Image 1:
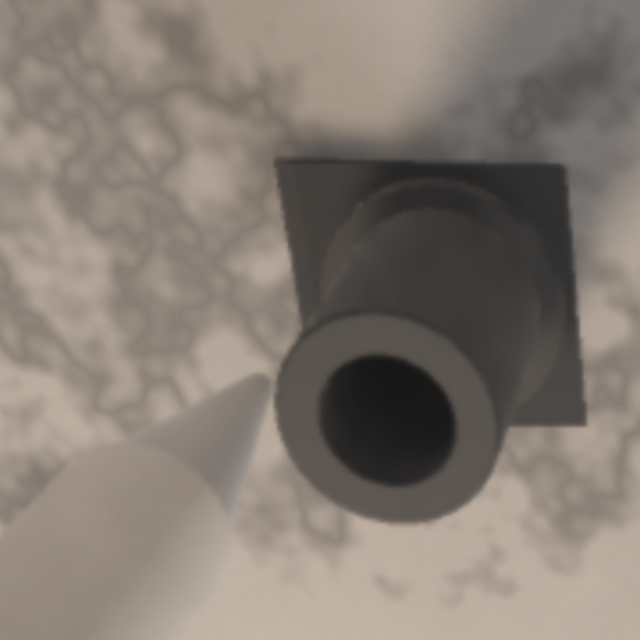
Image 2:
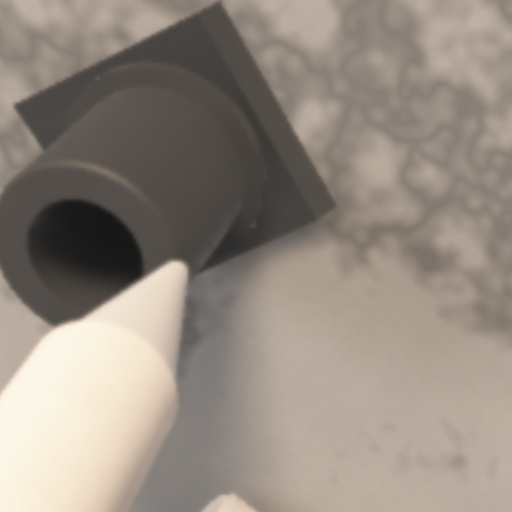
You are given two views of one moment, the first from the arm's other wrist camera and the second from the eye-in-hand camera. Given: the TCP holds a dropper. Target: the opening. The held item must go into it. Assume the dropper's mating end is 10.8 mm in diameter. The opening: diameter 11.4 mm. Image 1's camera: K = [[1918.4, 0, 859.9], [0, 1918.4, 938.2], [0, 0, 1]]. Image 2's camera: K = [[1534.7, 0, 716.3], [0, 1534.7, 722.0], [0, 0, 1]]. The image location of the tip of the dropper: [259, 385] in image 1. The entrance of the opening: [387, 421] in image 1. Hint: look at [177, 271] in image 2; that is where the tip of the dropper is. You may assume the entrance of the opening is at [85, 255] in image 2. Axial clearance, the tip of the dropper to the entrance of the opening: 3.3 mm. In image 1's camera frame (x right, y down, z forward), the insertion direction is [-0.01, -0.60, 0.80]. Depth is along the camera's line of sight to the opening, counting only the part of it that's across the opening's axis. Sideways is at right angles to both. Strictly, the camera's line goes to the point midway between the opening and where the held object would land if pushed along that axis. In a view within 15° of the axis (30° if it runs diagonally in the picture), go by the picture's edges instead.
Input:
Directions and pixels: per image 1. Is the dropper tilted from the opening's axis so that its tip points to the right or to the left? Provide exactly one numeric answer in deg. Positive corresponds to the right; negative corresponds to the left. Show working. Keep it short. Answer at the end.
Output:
Tip at [259, 385]
30 mm back along its center line: [132, 540]
If it were straight, that would be at [153, 548]
The difference has a component of 22.1 px to the left
At about 16.16 px/mm, that's 22.1 / 16.16 = 1.4 mm
Its back end leans asin(1.4 / 30) = 3° that way, so its tip points to the right
Answer: 3
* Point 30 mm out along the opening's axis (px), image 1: [308, 584]
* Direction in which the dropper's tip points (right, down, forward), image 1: [0.03, -0.58, 0.81]
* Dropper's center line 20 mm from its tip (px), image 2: [127, 352]
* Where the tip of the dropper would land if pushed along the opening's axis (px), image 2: [185, 259]
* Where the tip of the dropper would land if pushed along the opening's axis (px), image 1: [268, 370]
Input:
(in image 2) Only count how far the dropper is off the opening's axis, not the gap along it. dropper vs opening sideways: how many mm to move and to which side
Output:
10.0 mm, left
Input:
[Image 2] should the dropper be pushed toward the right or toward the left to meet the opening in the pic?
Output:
toward the left
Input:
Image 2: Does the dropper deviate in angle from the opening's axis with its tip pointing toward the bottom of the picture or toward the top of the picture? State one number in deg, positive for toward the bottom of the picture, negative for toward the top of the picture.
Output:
0
